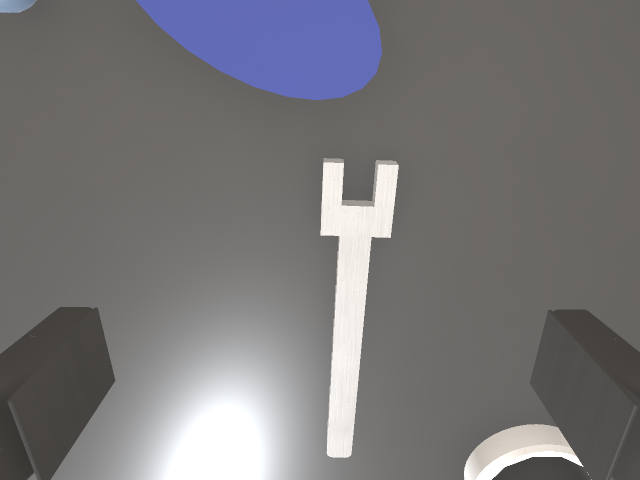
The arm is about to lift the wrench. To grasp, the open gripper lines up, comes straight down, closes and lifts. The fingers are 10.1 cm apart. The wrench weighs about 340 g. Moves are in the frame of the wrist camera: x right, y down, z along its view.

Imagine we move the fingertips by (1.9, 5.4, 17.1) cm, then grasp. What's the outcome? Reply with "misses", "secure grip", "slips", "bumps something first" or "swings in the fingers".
secure grip
